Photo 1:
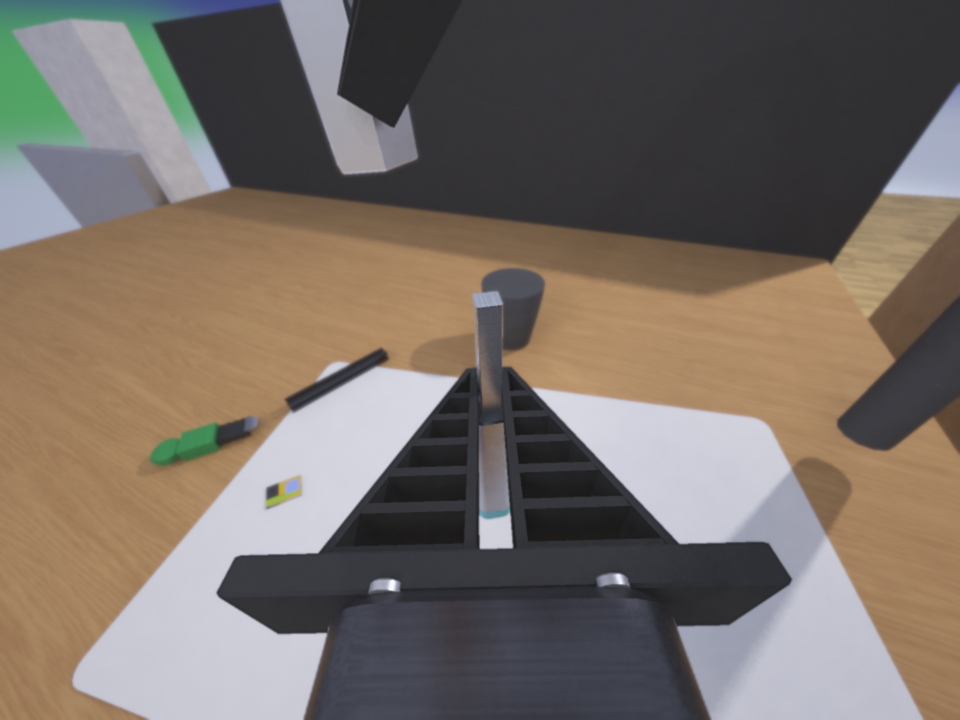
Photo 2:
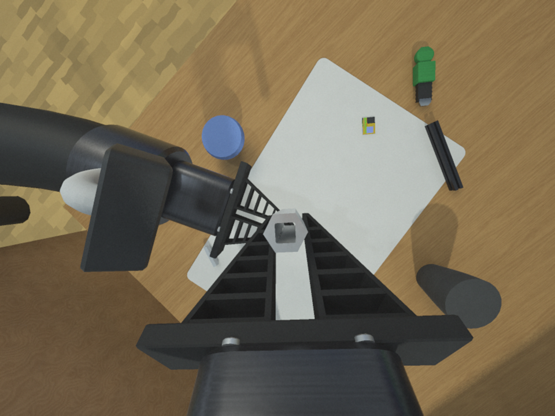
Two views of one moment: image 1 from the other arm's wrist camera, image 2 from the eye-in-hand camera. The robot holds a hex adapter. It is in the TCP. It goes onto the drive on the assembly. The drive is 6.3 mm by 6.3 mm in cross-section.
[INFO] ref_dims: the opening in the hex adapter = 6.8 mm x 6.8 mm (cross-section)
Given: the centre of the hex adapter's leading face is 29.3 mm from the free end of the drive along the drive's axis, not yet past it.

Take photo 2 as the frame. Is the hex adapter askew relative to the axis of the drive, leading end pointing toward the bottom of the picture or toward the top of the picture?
Down
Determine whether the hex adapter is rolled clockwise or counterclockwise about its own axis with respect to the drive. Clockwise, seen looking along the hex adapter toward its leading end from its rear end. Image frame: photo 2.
Counterclockwise
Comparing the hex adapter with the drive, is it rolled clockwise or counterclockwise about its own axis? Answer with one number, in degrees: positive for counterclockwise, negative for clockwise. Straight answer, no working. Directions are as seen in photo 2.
15
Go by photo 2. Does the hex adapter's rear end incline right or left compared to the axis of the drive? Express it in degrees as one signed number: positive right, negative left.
-1
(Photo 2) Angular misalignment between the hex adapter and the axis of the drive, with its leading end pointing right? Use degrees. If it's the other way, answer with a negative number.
1
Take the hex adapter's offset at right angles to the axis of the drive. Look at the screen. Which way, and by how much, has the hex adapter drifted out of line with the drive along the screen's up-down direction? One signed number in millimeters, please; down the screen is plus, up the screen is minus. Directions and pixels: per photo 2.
-18.0 mm
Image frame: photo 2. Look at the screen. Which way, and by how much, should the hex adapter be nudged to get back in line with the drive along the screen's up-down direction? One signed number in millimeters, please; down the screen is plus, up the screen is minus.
+18.0 mm
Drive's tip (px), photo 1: (487, 299)
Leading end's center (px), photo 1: (377, 162)
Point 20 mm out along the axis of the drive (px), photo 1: (484, 209)
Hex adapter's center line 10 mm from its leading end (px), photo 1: (357, 88)
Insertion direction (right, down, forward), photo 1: [0.04, 0.75, 0.66]
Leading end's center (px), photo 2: (289, 219)
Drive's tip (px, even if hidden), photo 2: (284, 237)
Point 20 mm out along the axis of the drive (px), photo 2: (283, 245)
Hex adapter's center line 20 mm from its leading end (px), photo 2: (288, 223)
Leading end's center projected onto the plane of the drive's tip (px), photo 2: (289, 213)
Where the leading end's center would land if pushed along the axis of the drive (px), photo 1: (408, 307)
